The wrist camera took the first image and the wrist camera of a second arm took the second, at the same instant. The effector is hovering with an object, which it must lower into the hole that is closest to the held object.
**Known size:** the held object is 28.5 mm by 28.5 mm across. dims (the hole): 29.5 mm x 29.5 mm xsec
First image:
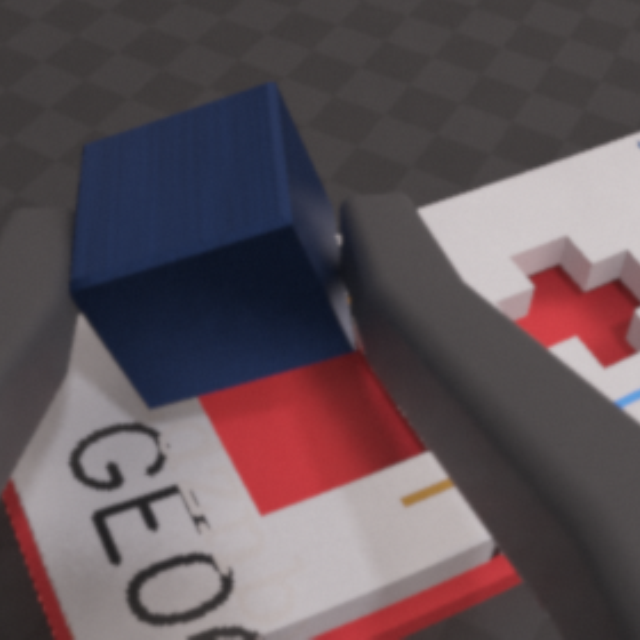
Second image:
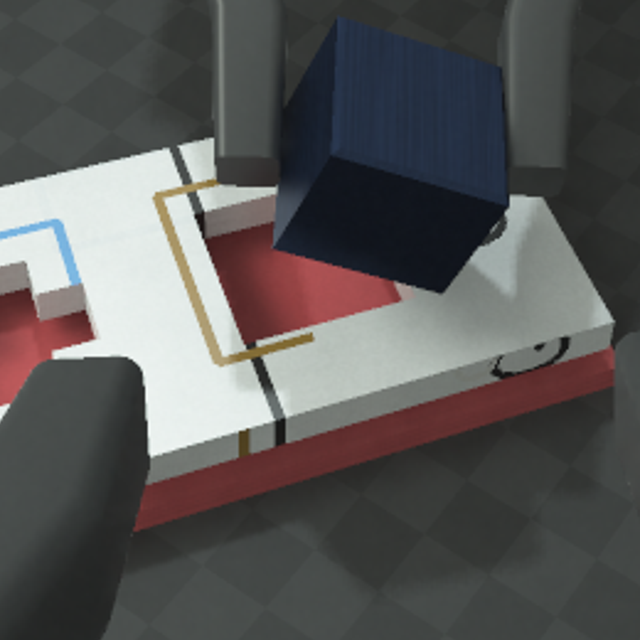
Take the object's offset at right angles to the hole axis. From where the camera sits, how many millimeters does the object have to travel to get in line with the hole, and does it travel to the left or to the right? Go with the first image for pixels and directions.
9.5 mm, to the right
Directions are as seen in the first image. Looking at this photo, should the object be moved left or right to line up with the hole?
It should be moved right.
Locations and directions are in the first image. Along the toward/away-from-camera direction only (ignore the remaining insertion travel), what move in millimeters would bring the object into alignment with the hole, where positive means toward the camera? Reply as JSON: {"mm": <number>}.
{"mm": 3.1}
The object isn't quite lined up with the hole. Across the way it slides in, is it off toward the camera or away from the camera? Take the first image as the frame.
away
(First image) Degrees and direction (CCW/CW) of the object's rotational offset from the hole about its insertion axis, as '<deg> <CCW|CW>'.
21 CW
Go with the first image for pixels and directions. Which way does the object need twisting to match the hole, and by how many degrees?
Counterclockwise, 21°
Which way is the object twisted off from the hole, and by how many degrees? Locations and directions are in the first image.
Clockwise, 21°
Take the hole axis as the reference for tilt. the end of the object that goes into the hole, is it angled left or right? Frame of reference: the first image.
right
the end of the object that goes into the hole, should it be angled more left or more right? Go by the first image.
left
